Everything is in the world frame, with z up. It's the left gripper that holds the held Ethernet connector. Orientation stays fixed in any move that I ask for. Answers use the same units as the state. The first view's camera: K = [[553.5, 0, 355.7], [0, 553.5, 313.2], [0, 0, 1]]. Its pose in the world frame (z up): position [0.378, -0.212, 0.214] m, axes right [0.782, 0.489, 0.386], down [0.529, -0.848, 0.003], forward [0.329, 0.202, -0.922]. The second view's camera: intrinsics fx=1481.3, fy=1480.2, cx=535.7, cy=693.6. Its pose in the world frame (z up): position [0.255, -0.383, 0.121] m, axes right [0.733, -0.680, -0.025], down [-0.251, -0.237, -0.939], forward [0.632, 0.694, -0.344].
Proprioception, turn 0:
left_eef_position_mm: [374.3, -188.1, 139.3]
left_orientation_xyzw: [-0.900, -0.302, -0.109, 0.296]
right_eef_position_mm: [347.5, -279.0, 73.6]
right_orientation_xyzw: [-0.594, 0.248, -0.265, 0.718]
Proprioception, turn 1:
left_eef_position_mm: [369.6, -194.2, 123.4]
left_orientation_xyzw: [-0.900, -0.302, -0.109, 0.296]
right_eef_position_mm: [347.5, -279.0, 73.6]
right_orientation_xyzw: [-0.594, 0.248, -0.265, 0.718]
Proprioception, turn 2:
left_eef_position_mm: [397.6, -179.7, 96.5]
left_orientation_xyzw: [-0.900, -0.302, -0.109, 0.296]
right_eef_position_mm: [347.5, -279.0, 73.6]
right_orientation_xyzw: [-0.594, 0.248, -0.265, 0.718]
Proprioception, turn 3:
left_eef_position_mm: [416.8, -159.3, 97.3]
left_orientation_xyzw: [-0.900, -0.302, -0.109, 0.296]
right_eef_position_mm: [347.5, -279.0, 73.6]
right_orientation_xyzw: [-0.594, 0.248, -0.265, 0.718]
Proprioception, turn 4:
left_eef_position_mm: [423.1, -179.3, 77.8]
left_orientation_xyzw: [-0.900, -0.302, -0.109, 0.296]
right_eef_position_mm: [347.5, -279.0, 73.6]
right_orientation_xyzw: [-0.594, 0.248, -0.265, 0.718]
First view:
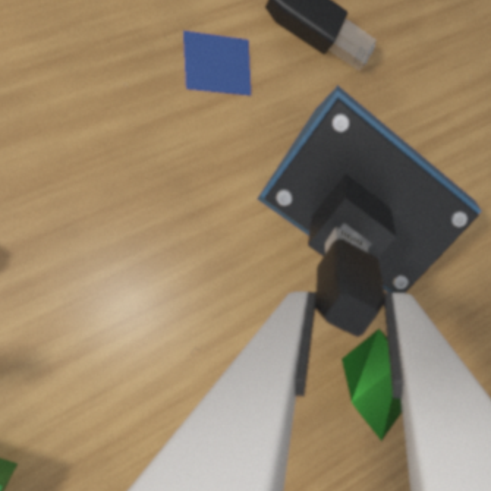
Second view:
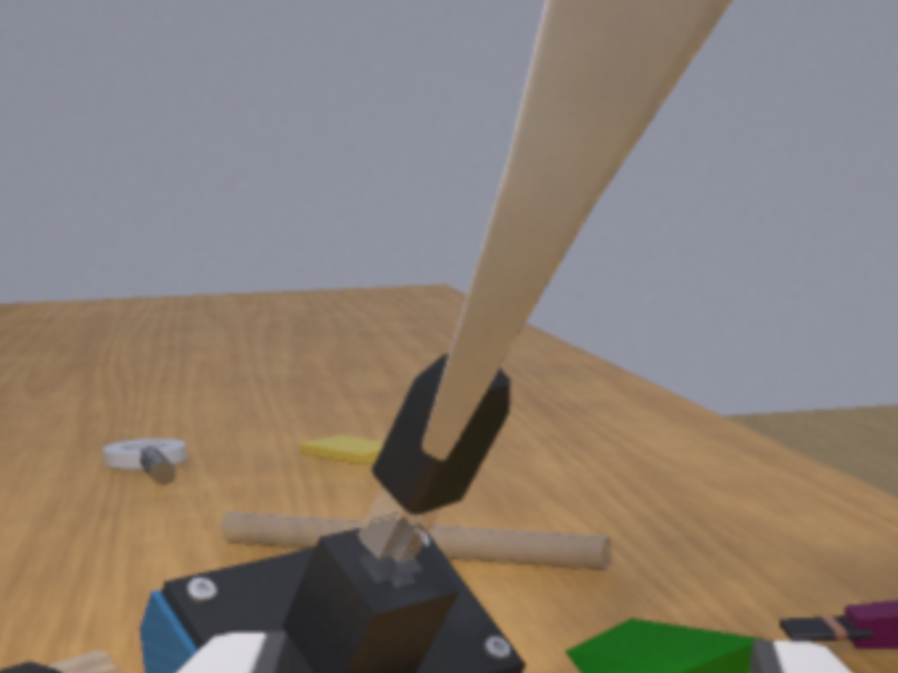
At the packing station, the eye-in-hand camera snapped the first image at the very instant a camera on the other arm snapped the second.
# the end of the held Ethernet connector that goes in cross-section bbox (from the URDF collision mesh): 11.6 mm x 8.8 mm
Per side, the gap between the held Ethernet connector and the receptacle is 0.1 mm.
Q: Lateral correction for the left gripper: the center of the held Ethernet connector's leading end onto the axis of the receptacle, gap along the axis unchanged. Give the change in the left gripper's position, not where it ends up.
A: [2.8, -0.4, -0.3]

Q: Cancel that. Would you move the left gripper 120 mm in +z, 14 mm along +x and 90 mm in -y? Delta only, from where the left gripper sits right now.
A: [14.0, -90.0, 120.0]
